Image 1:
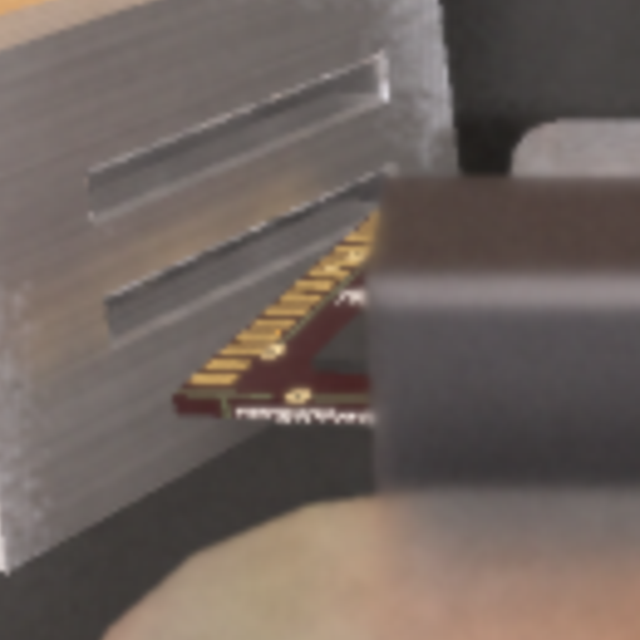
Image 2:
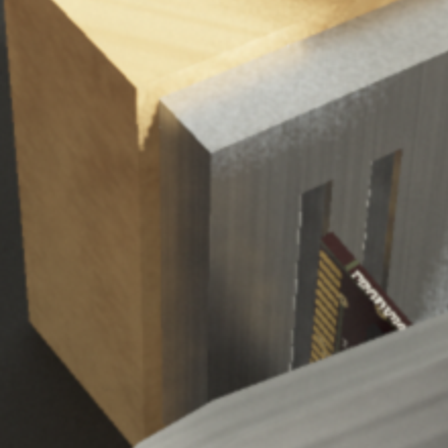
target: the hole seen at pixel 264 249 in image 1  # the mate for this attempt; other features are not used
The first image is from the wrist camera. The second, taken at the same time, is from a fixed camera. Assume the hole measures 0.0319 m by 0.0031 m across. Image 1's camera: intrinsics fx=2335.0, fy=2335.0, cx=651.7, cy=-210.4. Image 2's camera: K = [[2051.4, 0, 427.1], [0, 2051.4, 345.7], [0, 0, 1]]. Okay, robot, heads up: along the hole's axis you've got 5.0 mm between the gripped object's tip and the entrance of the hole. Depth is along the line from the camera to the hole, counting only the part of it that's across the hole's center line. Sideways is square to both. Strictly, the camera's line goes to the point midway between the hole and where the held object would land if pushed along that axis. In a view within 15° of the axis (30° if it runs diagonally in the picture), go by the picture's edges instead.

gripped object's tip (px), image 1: (285, 302)
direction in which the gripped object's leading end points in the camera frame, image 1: [-0.90, 0.08, 0.43]
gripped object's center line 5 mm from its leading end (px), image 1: (339, 303)
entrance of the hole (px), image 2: (309, 291)
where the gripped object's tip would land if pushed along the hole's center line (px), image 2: (293, 279)
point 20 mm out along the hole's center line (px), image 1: (459, 277)
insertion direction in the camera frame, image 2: [-0.61, -0.63, 0.49]

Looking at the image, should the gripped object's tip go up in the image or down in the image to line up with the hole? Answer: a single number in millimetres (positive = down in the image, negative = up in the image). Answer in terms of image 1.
-3.7

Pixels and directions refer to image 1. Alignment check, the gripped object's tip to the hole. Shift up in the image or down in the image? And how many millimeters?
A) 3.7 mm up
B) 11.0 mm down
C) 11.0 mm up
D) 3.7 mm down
A
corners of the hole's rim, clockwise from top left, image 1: (110, 300), (394, 169), (398, 205), (115, 341)

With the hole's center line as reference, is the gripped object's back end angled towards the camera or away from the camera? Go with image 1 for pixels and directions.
away
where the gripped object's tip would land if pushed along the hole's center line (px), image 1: (238, 294)
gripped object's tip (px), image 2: (318, 306)
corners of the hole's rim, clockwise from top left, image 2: (304, 195), (328, 185), (314, 376), (292, 387)

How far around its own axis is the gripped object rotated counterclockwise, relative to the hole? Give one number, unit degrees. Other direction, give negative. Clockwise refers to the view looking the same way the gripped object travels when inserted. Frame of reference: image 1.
+8

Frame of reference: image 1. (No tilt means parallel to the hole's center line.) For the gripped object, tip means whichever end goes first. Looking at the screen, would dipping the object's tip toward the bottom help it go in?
No

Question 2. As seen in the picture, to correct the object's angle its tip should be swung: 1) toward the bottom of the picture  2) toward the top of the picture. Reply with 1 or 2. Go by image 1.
2

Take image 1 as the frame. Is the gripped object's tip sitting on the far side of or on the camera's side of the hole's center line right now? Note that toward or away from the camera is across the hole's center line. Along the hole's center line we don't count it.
camera's side

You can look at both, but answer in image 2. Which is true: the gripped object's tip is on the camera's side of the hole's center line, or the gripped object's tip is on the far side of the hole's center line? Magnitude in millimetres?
camera's side, 4.2 mm
